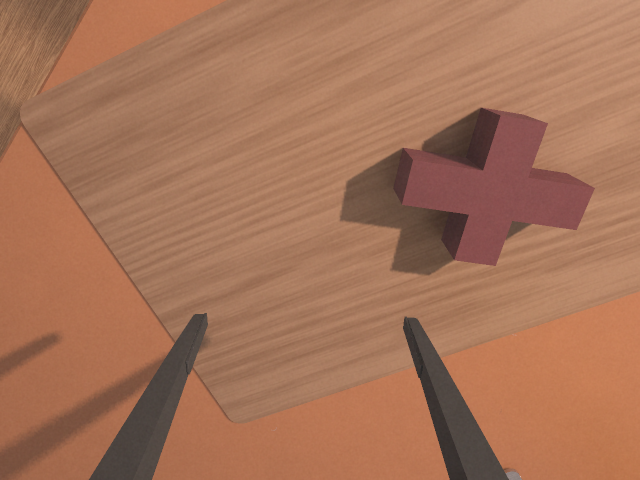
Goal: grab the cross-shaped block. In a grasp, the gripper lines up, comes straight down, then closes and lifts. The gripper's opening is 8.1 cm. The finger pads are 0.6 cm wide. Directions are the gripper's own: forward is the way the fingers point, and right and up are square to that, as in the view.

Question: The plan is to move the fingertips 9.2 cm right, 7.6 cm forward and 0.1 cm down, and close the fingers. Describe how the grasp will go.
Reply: It's held firmly, and lifts cleanly.
